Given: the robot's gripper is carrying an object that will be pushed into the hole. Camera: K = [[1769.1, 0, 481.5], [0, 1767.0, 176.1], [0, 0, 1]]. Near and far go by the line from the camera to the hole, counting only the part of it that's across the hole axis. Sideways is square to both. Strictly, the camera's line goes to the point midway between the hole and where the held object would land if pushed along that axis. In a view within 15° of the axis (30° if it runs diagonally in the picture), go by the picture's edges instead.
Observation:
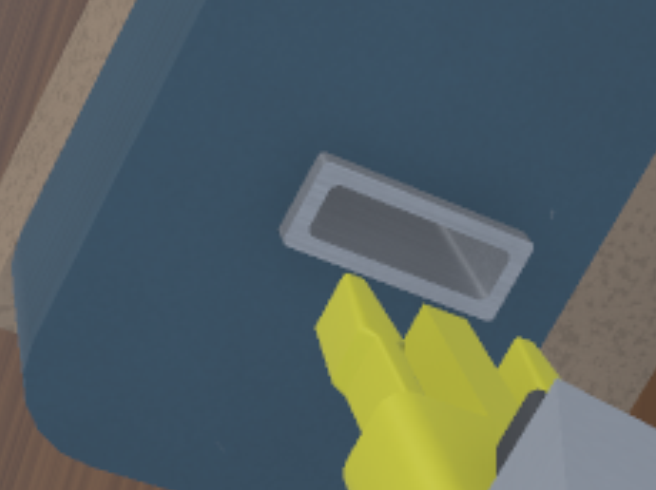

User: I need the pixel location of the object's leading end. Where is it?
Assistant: [427, 337]
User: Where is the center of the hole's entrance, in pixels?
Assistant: [411, 244]
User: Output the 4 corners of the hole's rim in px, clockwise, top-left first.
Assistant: [333, 182], [513, 253], [484, 302], [305, 234]
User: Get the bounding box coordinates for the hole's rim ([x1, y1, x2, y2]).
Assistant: [305, 182, 513, 302]
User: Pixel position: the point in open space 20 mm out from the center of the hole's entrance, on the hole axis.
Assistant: [466, 342]
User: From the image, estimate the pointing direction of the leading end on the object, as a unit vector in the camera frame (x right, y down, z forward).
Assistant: [-0.29, -0.39, 0.87]
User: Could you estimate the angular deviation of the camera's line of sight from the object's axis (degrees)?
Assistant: 32°
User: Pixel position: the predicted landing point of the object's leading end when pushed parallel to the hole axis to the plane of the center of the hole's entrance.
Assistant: [346, 181]
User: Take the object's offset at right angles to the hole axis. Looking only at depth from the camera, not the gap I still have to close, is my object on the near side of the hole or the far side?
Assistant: It's on the near side.
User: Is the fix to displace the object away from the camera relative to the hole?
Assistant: Yes
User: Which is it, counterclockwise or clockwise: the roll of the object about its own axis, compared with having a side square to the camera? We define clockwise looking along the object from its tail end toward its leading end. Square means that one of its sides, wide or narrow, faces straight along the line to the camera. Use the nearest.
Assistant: counterclockwise
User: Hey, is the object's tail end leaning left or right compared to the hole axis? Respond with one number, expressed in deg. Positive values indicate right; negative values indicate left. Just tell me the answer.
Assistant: +1
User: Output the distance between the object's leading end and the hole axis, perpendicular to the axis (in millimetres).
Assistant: 10.0 mm
